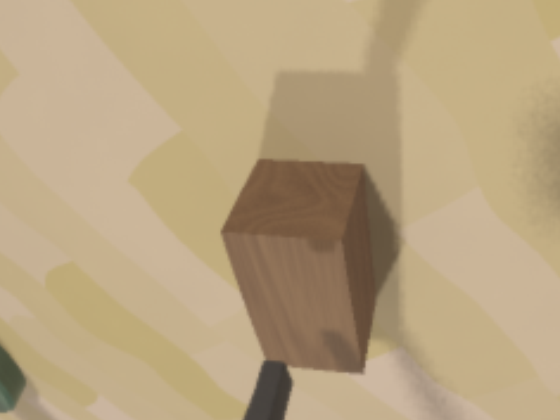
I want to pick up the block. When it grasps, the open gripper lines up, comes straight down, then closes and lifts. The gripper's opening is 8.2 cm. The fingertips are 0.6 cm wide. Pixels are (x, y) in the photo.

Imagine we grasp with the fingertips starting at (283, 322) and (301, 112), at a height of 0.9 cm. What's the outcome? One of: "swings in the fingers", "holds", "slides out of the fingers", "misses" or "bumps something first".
holds
